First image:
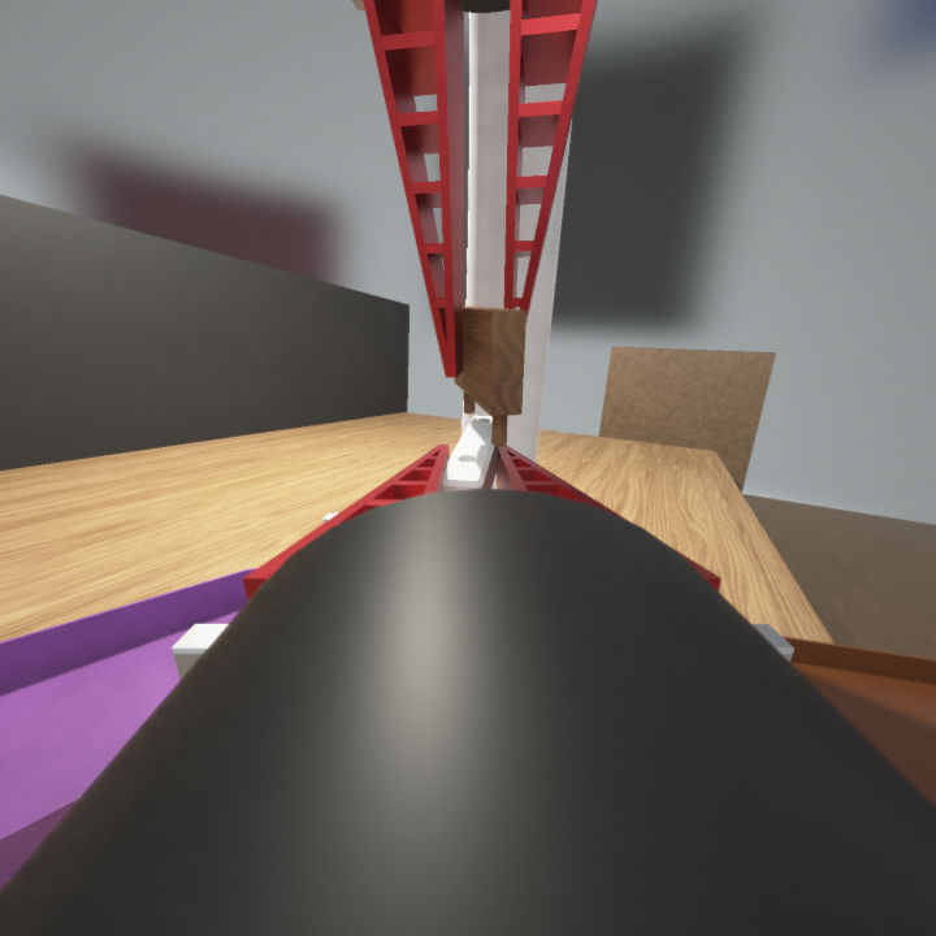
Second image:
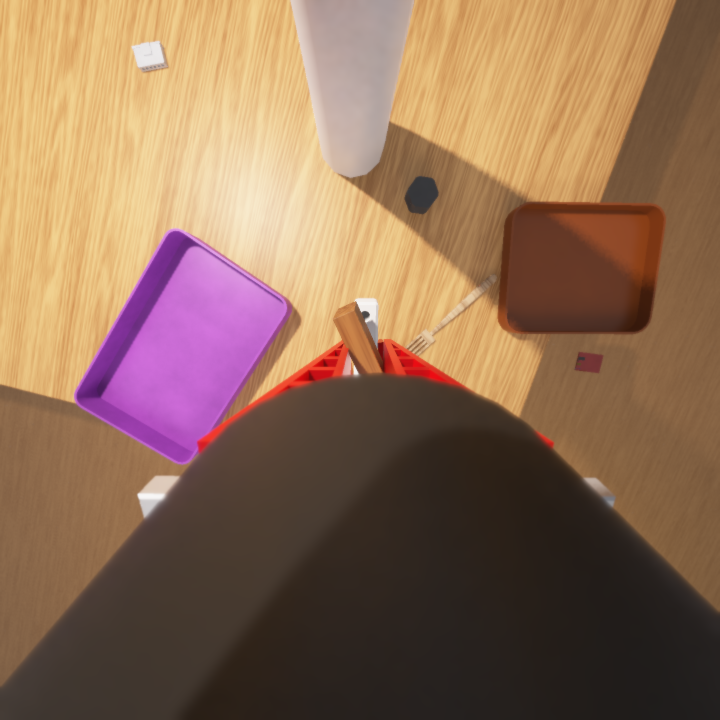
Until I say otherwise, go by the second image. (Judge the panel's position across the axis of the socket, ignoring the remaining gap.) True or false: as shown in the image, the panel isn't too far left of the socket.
True

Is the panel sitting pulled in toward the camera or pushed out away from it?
Pulled in toward the camera, 4.9 mm.

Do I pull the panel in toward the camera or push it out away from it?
Push it out away from the camera, 4.9 mm.

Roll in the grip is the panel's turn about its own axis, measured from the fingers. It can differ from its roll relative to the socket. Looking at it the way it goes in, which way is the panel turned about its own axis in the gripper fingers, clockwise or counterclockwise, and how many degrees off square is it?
24° counterclockwise

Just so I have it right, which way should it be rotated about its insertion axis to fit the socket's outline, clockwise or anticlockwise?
Clockwise

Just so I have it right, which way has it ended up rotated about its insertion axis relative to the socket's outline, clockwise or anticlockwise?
Anticlockwise
